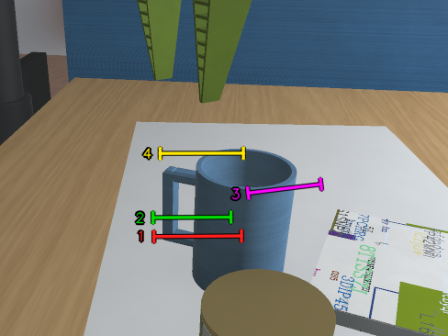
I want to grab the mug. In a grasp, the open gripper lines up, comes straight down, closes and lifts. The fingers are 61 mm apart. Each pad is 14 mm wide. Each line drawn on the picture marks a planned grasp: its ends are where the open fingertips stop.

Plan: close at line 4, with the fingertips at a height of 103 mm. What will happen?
The fingers miss it, and close on air.
